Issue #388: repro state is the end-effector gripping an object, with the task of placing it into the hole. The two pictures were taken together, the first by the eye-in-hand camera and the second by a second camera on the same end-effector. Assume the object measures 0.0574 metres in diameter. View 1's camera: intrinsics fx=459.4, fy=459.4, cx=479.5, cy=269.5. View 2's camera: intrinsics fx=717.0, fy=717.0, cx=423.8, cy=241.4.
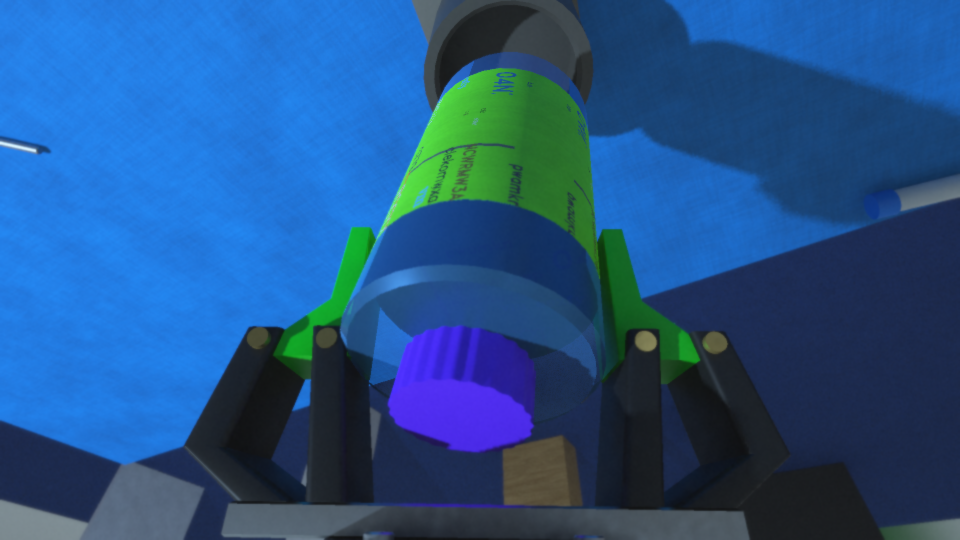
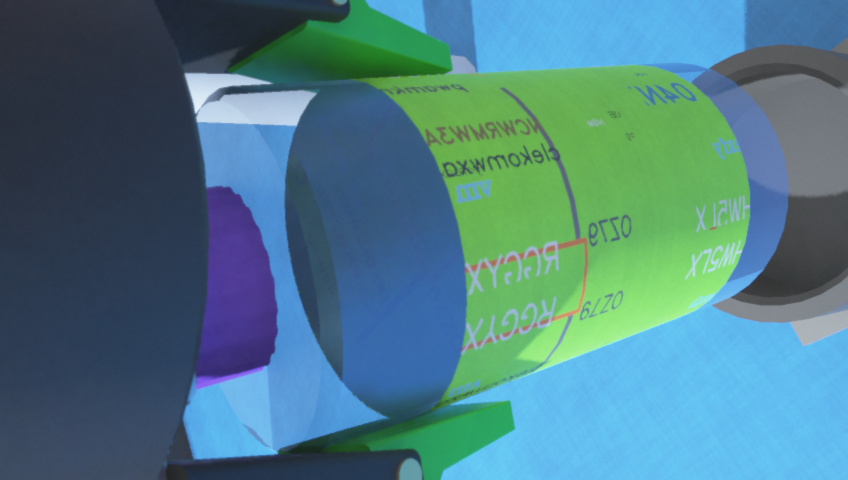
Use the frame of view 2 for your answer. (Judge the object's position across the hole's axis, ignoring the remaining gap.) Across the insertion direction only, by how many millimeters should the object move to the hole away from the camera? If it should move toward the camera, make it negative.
+1 mm

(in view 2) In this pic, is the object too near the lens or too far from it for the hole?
Too near

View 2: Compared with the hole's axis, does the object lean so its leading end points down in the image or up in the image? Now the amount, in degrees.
Up, 7°

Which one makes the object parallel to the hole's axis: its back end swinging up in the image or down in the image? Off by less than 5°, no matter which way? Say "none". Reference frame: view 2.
Up

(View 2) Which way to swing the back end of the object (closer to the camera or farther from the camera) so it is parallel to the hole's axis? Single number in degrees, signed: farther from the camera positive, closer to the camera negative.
0
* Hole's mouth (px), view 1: [507, 82]
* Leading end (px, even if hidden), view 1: [510, 128]
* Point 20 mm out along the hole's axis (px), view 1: [509, 103]
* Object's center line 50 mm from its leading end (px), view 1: [496, 206]
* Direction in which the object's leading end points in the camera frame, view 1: [0.13, -0.69, 0.71]
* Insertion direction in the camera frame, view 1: [0.02, -0.71, 0.70]
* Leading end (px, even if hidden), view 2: [673, 186]
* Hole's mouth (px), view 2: [758, 186]
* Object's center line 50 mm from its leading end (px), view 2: [518, 219]
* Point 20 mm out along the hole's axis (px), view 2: [715, 187]
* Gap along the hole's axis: 38 mm
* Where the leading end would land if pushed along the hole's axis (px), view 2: [762, 185]
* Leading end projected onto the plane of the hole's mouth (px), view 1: [507, 85]

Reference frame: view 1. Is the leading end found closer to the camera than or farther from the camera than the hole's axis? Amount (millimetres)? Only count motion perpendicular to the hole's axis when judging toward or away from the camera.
Farther, 1 mm

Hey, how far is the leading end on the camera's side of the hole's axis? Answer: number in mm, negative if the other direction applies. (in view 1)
-1
